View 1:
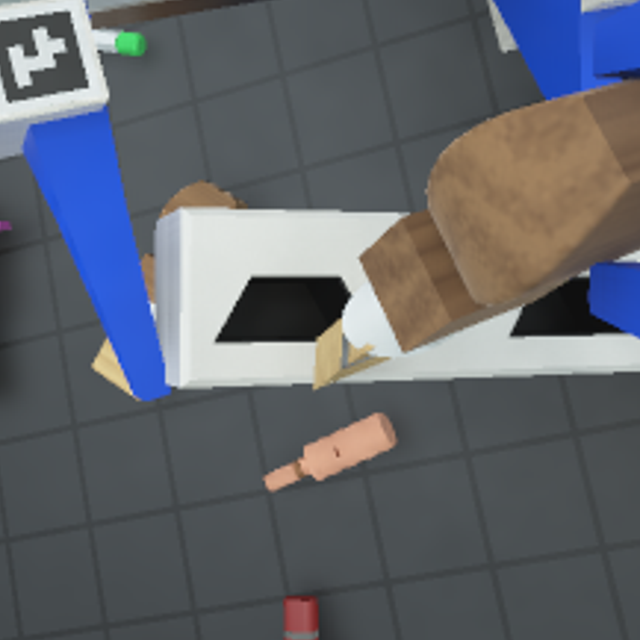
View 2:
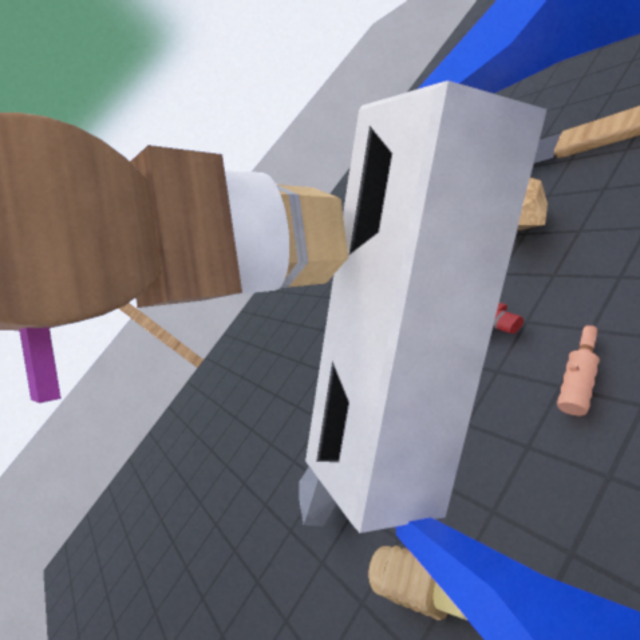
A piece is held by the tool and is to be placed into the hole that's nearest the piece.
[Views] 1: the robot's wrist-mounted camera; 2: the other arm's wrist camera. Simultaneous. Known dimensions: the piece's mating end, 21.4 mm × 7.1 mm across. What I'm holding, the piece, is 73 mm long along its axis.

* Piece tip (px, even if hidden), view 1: (358, 348)
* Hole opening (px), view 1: (297, 308)
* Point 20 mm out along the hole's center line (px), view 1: (340, 306)
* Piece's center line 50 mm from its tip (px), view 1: (528, 220)
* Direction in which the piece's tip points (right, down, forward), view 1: [-0.39, 0.42, 0.82]
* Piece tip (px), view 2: (333, 232)
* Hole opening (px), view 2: (371, 193)
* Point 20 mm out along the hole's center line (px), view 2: (280, 179)
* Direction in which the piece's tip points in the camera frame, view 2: [0.76, -0.14, 0.63]
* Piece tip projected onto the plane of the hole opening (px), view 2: (349, 233)
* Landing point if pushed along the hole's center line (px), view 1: (349, 347)
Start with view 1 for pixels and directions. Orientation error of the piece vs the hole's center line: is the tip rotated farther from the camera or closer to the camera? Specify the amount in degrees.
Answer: Closer, 3°
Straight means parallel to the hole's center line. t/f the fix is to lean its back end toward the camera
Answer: true
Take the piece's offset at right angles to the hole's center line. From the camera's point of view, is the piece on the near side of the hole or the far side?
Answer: The far side.
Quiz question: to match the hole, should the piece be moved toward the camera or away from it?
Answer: Toward it
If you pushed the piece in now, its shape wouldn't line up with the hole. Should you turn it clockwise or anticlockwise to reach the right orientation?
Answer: Turn it clockwise.
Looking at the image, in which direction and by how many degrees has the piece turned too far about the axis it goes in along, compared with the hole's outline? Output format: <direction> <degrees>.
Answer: counterclockwise 18
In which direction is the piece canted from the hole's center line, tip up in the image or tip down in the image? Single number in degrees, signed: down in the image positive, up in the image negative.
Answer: 19
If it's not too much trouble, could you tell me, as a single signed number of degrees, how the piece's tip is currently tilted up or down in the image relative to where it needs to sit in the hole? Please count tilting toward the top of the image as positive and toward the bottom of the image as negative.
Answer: -19°
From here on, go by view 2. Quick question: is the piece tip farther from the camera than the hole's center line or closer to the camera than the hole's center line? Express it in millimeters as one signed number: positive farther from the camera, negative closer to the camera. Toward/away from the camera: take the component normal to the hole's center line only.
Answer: 6
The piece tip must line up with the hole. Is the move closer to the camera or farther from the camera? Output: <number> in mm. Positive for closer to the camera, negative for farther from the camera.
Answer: 6
